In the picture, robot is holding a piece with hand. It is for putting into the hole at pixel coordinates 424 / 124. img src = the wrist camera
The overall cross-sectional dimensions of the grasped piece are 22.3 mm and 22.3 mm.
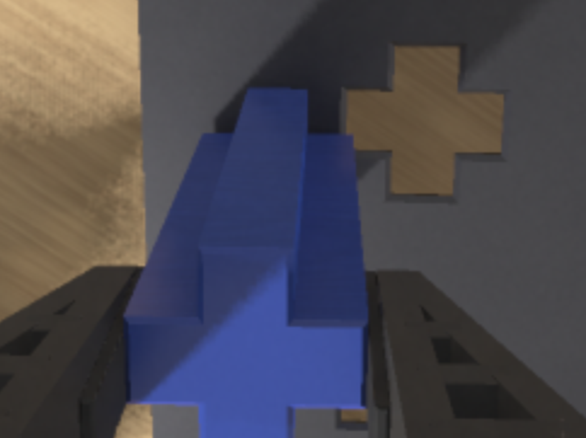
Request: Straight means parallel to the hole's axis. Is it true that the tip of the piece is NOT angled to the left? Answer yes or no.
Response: no
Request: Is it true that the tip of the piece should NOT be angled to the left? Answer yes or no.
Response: yes
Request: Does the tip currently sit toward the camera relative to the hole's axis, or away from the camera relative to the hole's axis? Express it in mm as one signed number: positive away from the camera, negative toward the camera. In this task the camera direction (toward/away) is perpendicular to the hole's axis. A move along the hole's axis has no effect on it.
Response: 7
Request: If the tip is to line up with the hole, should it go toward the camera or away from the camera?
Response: toward
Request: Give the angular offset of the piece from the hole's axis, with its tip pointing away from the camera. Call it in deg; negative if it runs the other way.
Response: 4.3
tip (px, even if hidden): (277, 161)
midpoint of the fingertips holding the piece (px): (256, 301)
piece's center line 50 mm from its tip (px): (259, 275)
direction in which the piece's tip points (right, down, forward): [0.04, -0.23, 0.97]
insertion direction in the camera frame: [0.08, -0.30, 0.95]
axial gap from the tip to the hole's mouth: 1 mm
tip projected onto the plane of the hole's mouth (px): (278, 158)
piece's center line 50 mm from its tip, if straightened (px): (241, 306)
